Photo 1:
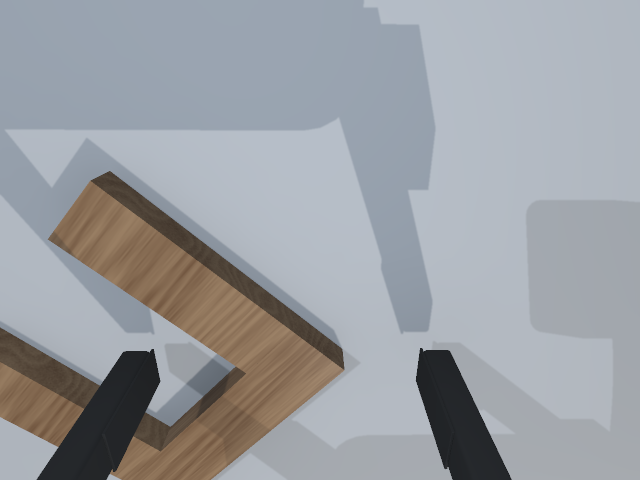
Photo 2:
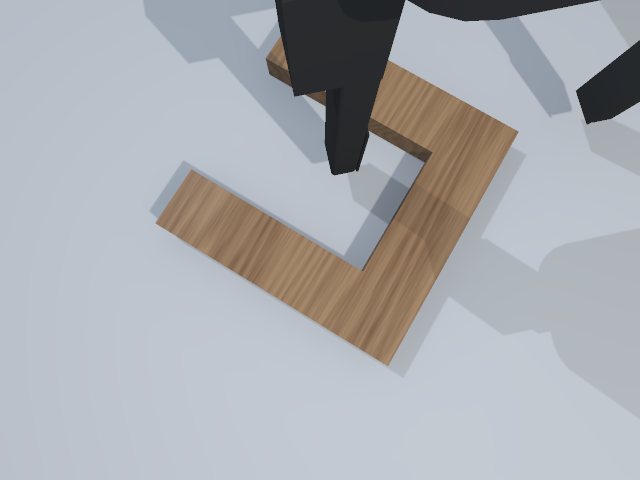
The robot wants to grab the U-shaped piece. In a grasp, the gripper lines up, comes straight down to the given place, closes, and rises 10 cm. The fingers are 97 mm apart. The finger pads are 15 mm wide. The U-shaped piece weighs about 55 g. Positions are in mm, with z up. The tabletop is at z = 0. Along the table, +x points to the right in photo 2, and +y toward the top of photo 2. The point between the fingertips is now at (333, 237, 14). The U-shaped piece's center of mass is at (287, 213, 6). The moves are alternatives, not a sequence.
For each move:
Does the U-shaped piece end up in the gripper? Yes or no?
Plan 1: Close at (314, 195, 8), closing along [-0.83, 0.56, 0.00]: Yes
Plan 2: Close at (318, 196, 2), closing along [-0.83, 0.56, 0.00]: Yes
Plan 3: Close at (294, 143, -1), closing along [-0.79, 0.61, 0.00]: No
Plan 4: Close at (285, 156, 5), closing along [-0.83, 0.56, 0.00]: No
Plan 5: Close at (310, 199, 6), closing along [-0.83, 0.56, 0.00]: Yes
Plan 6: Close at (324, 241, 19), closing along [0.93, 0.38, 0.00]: No
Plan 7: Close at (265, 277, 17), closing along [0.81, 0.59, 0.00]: No
